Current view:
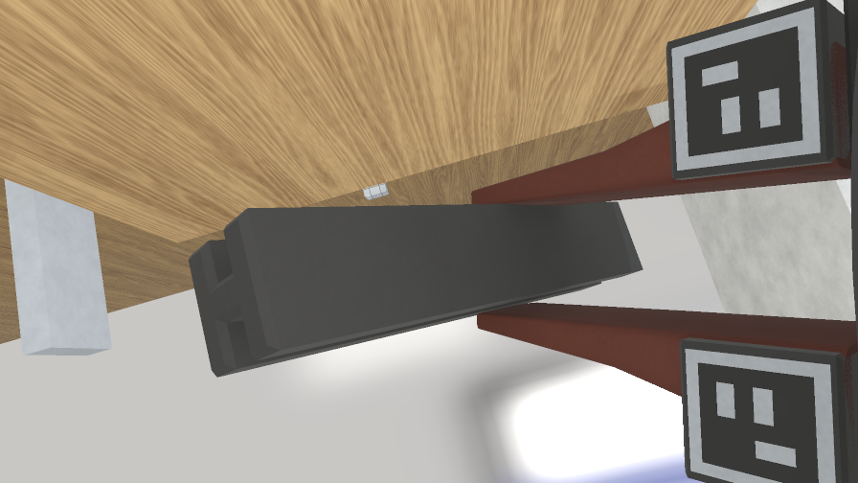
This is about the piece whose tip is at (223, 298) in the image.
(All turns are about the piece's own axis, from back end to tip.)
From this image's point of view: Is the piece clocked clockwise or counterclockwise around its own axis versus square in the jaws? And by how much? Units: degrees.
Counterclockwise, 17.8°
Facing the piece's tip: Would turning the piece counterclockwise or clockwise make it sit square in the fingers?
Clockwise
